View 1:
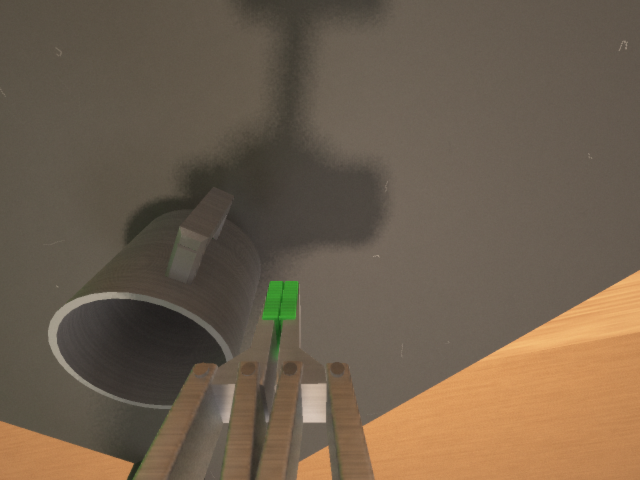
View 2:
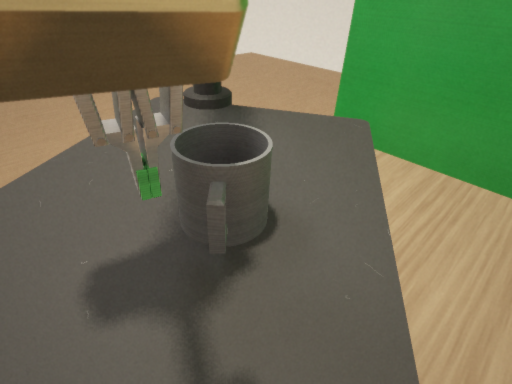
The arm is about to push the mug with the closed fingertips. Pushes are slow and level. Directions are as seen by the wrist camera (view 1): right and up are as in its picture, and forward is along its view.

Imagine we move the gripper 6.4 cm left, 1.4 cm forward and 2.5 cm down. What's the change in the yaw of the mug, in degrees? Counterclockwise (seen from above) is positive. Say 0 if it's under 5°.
-28
